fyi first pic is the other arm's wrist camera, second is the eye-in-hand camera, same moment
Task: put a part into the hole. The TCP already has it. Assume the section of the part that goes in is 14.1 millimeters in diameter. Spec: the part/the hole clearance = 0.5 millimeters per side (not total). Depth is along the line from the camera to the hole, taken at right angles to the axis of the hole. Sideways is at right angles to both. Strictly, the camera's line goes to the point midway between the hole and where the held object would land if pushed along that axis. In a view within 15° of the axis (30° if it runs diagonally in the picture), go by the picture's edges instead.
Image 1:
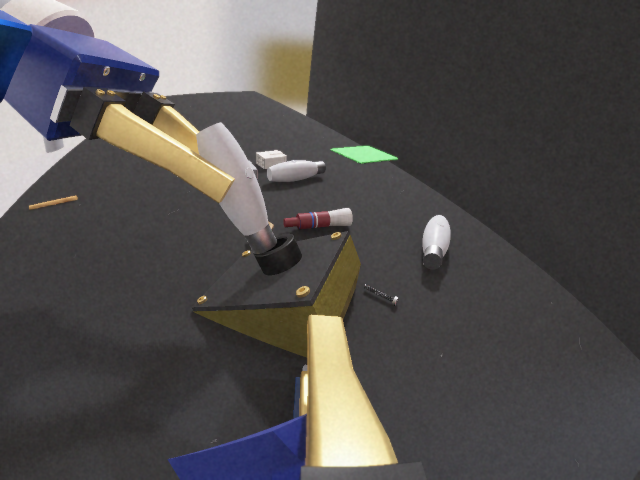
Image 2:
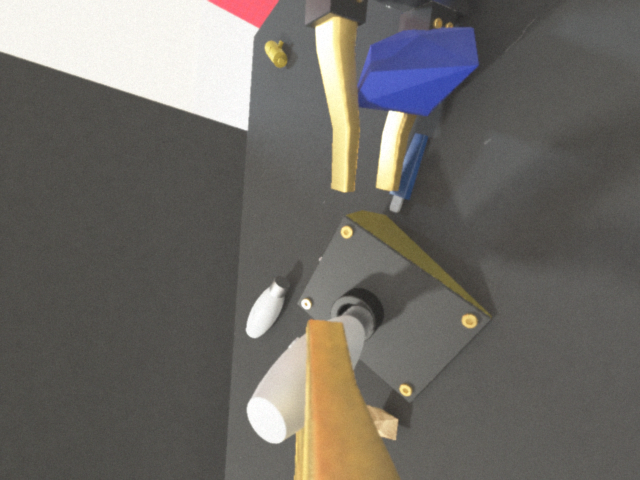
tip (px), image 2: (359, 319)
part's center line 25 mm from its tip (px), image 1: (244, 205)
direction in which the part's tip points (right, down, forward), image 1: [0.37, 0.85, 0.36]
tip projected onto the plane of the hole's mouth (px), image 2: (360, 319)
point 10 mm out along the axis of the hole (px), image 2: (342, 328)
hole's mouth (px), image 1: (273, 244)
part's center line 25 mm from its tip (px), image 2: (335, 346)
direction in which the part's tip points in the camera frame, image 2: [0.50, -0.20, 0.84]
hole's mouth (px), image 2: (351, 319)
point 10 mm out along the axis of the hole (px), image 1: (265, 227)
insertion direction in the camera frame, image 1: [0.36, 0.86, 0.37]
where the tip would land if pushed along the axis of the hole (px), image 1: (265, 248)
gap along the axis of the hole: 0.5 mm

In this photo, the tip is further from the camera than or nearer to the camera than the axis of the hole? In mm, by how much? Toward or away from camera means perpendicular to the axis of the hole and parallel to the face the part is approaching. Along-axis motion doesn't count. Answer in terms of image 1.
0.5 mm nearer

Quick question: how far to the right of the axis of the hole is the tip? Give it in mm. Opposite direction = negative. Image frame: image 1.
-4.5

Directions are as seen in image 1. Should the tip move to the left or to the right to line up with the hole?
right
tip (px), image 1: (265, 247)
